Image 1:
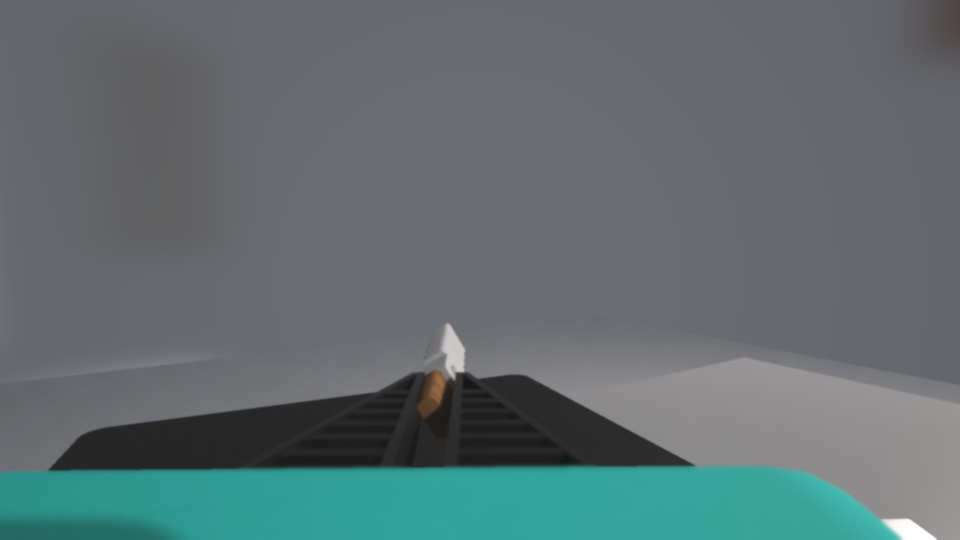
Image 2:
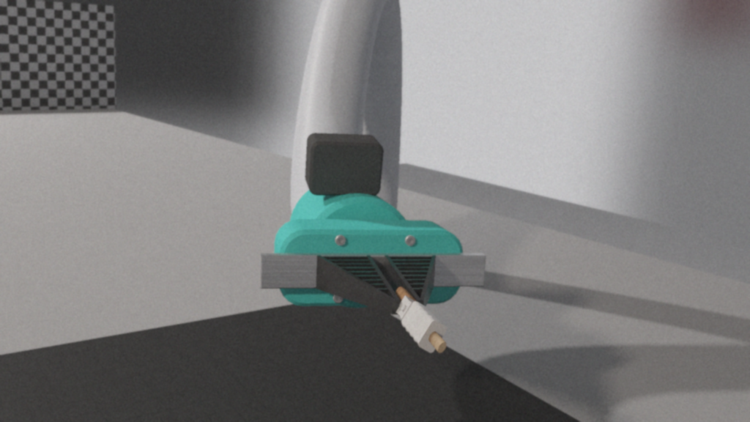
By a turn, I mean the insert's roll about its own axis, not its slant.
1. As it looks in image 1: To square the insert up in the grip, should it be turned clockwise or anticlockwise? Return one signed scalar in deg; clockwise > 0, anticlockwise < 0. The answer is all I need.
29.8

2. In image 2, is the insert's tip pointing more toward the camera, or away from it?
toward
